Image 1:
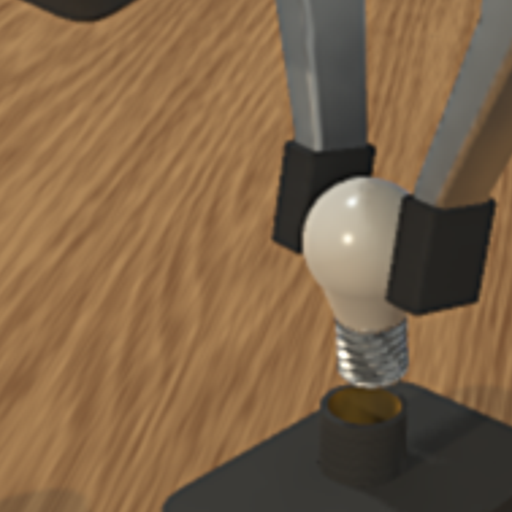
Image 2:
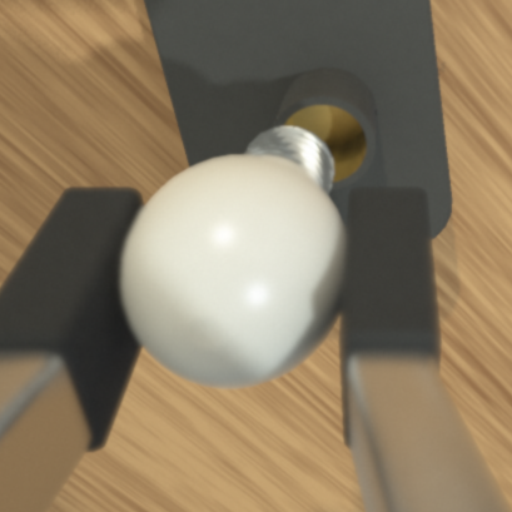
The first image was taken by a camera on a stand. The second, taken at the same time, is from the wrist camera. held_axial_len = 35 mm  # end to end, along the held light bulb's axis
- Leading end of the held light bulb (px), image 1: (373, 368)
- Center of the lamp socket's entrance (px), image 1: (364, 404)
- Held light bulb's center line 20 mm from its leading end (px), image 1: (369, 267)
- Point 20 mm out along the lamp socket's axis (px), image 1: (368, 301)
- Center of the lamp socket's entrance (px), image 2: (323, 144)
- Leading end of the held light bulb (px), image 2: (289, 167)
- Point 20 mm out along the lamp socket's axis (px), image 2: (308, 224)
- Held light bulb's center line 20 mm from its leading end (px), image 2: (252, 240)
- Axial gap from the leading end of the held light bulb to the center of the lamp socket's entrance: 9.3 mm
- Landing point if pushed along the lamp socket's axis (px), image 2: (298, 135)
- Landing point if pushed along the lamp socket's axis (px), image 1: (371, 416)

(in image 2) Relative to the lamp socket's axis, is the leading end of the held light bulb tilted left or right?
Right

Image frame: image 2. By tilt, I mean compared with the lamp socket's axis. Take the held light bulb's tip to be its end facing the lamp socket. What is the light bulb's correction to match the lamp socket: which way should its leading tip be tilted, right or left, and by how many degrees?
Left, 4 degrees

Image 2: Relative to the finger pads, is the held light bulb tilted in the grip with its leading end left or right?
Right

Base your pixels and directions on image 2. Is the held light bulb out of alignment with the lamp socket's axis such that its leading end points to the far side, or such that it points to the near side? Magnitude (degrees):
Far side, 7°

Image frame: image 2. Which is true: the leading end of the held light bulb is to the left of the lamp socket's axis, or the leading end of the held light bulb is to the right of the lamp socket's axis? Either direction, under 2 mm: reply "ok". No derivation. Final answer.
Left

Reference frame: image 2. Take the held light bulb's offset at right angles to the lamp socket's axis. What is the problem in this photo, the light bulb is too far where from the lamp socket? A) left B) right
A

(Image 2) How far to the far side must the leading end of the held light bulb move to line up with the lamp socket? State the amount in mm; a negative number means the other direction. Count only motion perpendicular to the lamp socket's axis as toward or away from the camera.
0.6
